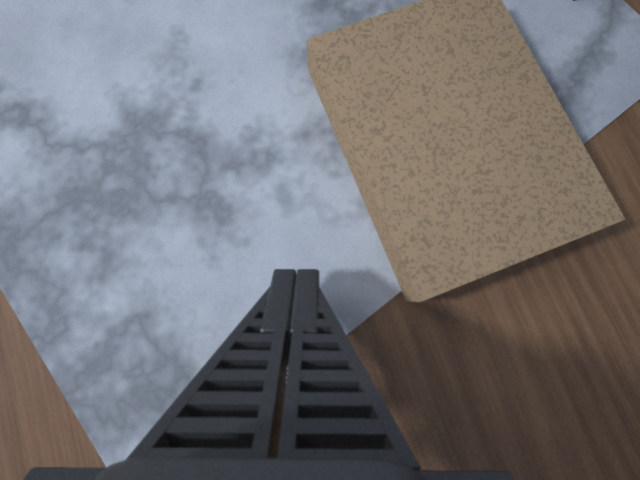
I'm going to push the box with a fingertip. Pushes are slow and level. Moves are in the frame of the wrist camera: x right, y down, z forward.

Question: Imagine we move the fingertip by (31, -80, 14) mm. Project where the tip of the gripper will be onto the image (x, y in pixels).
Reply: (364, 110)

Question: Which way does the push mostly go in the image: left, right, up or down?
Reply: up

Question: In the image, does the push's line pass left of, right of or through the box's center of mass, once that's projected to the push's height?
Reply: Left of it

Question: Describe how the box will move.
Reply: It slides, and turns clockwise by about 20° (seen from above).

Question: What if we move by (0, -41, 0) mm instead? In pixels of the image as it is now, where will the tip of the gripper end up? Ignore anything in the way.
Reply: (297, 189)
